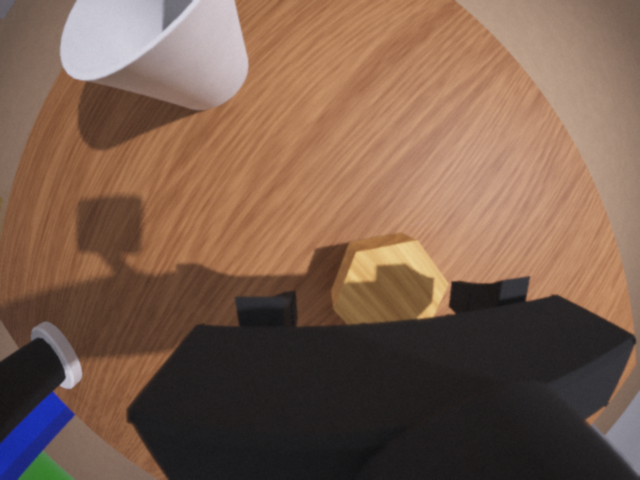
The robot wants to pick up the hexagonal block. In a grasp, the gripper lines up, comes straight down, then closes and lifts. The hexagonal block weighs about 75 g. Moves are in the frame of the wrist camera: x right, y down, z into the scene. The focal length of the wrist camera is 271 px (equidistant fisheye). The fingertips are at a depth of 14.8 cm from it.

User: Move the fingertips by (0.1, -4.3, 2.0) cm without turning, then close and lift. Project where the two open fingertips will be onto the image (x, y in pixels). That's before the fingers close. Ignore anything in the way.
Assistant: (301, 228) and (439, 224)

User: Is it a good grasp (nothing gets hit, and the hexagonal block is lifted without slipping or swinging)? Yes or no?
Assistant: No
